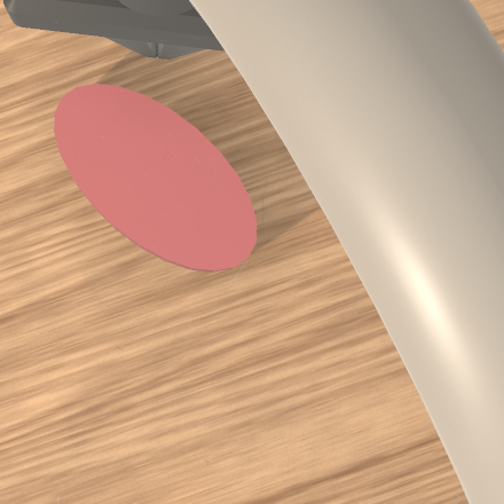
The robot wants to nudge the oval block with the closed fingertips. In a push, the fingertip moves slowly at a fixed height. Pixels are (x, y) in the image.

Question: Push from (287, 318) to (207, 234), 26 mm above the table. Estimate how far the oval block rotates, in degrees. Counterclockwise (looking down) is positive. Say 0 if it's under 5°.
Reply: 0
